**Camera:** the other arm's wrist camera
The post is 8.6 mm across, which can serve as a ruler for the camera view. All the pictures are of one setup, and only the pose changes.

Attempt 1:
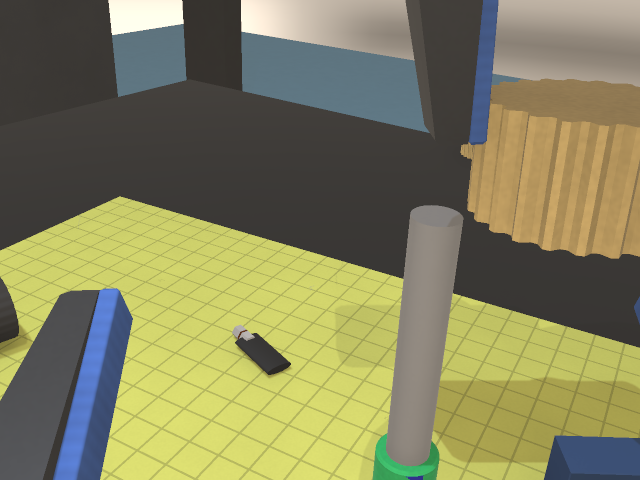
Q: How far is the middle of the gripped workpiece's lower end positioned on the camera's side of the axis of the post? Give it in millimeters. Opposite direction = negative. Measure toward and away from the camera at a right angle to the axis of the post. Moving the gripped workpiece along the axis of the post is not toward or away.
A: 16.6

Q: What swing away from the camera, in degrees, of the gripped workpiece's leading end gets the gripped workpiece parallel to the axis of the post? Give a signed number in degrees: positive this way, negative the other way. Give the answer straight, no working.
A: 2.4

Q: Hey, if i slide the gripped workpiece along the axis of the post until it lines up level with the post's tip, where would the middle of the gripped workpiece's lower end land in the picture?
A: (557, 284)

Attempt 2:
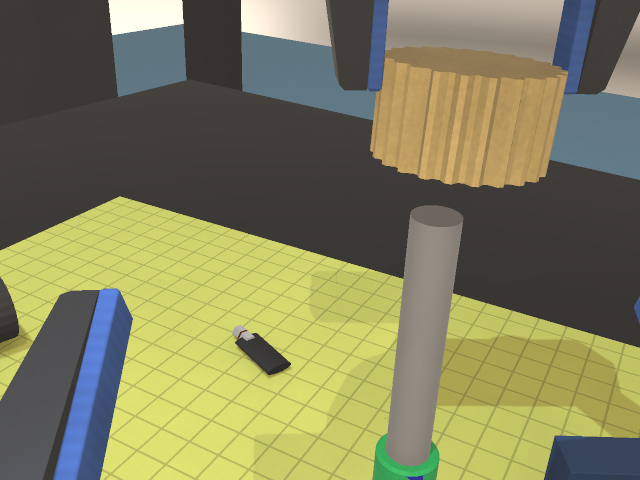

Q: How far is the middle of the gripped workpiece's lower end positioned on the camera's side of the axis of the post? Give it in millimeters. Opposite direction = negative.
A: 1.1

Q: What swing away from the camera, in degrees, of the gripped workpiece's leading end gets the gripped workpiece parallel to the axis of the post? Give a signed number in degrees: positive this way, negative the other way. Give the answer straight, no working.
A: 3.2

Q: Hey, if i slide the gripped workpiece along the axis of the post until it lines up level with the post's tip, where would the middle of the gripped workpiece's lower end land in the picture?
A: (448, 219)

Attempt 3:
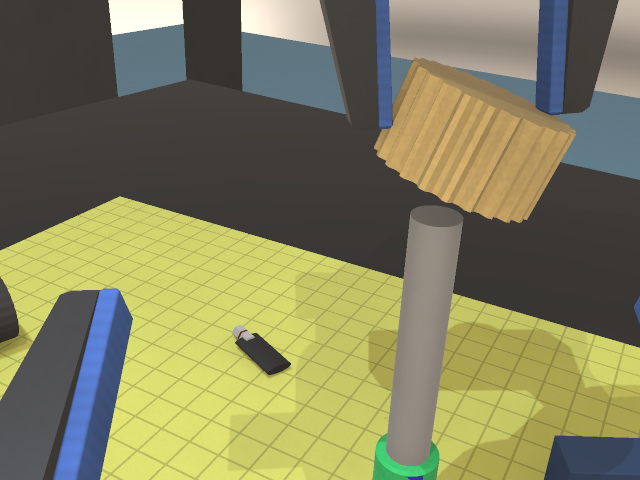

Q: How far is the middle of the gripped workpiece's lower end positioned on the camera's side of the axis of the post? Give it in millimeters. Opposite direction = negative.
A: -1.4

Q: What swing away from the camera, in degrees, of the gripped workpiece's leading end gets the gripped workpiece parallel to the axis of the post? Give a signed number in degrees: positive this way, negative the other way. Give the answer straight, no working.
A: 5.6

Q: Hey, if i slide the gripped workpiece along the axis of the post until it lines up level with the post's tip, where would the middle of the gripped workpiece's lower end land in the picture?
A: (446, 213)

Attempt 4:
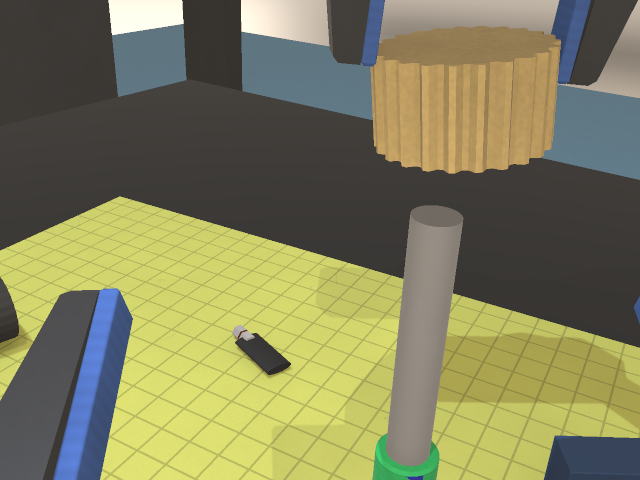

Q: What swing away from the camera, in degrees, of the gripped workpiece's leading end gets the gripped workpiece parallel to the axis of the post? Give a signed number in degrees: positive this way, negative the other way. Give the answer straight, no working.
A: -1.9

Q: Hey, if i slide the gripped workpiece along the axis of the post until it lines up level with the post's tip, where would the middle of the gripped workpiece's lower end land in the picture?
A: (450, 216)

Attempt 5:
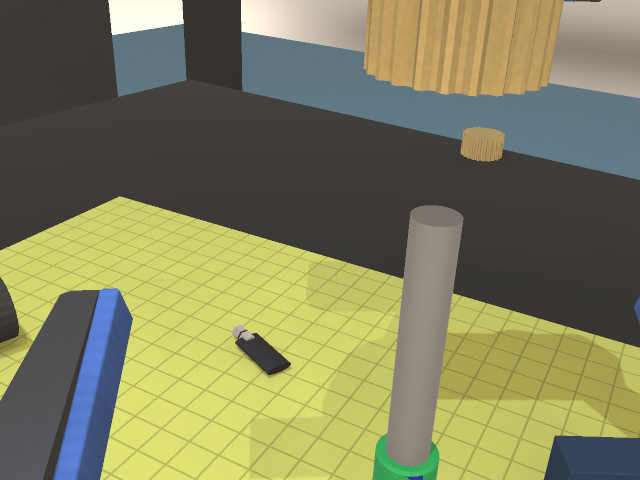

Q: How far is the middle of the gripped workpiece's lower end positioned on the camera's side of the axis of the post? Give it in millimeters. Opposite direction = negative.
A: 0.0

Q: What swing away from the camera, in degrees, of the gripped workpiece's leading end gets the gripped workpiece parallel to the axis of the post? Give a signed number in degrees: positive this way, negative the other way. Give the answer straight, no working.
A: 0.0

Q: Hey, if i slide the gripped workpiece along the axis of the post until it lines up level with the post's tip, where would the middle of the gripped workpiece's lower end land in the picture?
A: (436, 215)

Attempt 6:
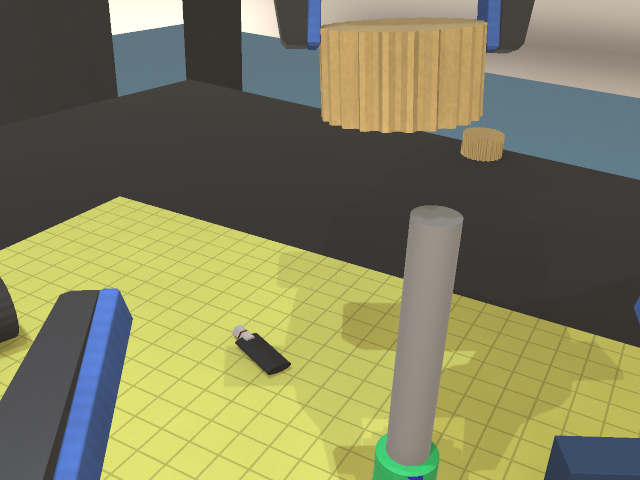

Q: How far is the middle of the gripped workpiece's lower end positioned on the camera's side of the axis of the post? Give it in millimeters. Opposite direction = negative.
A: -10.4

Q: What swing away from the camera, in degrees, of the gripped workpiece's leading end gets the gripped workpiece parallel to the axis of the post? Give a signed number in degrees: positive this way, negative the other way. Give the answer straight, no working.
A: 3.8

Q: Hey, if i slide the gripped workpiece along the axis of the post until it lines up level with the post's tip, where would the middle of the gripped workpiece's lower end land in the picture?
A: (394, 187)

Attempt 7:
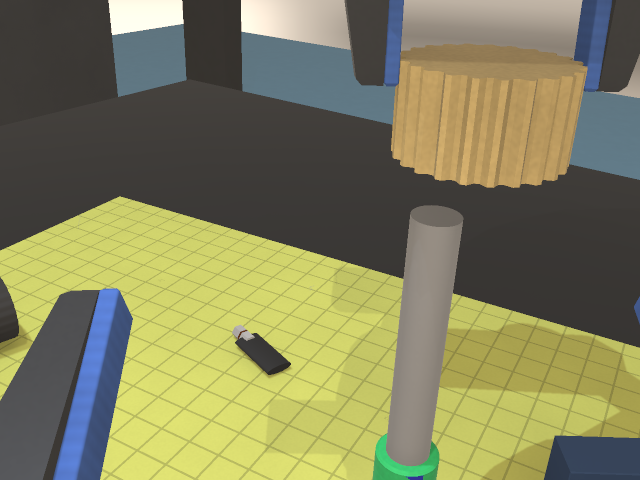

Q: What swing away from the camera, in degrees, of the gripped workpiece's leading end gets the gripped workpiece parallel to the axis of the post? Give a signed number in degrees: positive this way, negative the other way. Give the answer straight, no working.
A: 0.5

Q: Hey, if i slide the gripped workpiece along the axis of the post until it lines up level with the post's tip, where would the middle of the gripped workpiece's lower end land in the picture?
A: (468, 218)

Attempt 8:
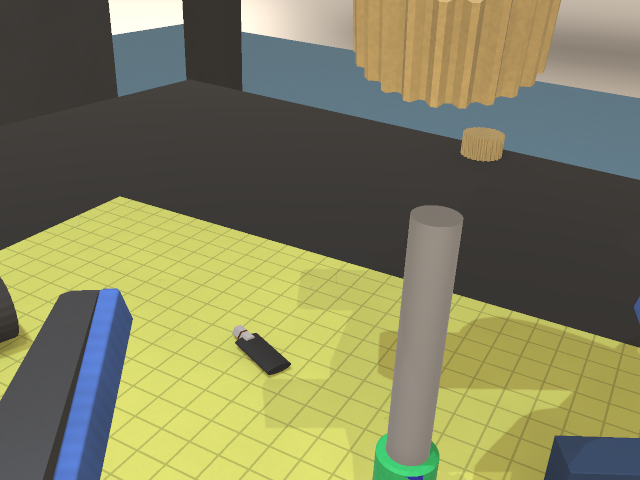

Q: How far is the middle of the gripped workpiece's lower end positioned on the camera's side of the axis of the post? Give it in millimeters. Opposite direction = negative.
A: 3.4

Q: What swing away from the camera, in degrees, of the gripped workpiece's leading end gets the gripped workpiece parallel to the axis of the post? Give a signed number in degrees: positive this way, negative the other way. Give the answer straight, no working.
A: -22.7

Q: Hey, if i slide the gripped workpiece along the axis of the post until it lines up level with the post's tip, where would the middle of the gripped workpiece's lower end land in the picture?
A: (428, 223)
